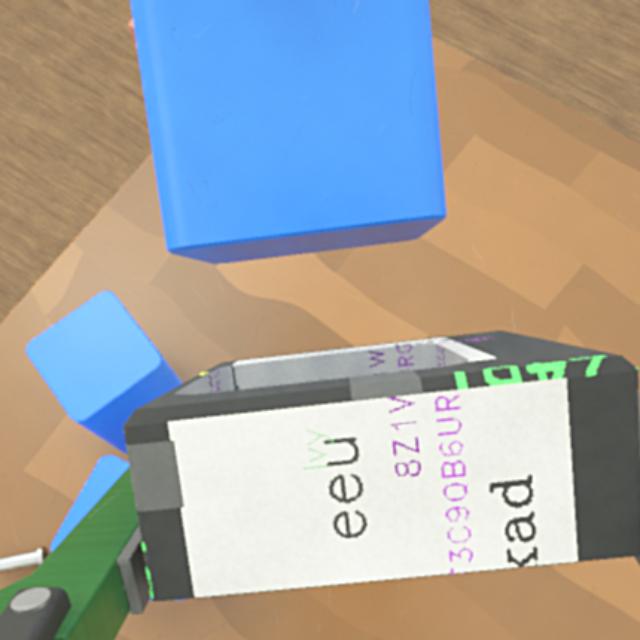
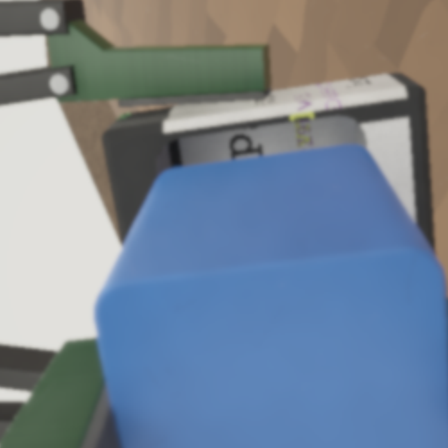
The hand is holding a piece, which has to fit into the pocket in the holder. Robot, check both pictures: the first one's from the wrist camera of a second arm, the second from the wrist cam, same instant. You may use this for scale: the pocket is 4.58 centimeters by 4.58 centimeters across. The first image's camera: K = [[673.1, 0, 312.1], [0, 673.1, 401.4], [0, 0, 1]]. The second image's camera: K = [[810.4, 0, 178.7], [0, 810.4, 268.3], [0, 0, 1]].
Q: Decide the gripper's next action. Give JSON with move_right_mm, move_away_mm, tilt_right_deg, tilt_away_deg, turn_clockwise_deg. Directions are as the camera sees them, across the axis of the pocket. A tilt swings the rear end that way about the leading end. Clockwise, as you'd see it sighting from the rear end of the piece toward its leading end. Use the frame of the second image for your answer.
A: {"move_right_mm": -0.5, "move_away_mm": -0.2, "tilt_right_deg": 0, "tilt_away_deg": 0, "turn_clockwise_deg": 0}
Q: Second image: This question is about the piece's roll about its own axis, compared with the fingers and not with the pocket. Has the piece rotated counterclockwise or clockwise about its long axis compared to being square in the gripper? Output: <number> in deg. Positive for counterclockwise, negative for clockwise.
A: 0
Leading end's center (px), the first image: [310, 245]
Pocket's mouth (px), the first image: [323, 364]
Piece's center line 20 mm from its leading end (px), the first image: [297, 126]
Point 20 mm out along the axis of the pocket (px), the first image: [310, 252]
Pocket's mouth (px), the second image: [269, 228]
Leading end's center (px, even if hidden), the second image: [273, 260]
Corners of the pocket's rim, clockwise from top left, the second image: [151, 142], [364, 111], [381, 311], [184, 332]
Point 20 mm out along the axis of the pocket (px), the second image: [270, 257]
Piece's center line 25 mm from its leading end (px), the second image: [275, 308]
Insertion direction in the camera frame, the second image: [0.09, -0.34, 0.94]
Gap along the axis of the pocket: 21.2 mm
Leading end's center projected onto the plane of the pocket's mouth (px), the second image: [271, 229]
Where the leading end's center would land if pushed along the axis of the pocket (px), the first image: [324, 364]
